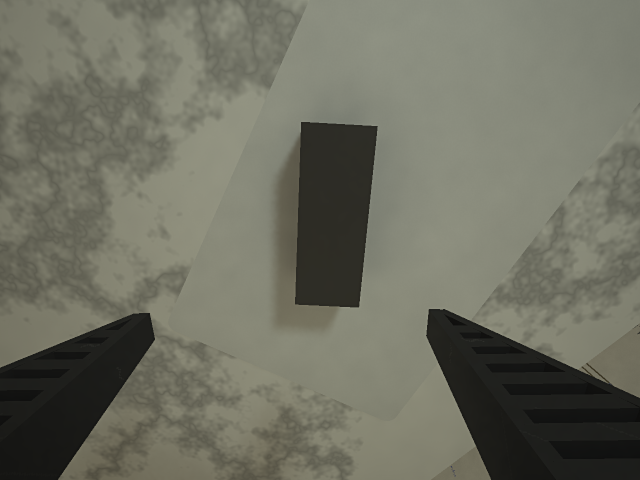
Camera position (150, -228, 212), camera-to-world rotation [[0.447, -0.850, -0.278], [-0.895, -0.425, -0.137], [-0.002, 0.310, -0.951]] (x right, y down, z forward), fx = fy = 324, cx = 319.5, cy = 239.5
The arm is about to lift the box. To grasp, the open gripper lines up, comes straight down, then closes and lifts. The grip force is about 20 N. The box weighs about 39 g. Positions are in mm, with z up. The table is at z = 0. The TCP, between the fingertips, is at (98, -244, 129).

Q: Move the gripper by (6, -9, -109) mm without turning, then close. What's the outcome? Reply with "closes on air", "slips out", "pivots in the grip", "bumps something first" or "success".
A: success

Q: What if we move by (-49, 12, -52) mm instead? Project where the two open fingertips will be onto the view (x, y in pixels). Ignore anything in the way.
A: (151, 335) and (318, 333)

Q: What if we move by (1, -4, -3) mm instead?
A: (171, 323) and (438, 320)

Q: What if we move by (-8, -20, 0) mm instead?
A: (205, 371) and (467, 368)

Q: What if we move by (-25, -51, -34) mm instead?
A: (285, 371) and (470, 369)

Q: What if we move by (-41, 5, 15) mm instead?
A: (65, 461) and (351, 458)

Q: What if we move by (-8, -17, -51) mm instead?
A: (238, 292) and (415, 290)

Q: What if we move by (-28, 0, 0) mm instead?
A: (125, 395) and (379, 392)

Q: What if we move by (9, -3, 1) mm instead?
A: (169, 309) and (453, 305)
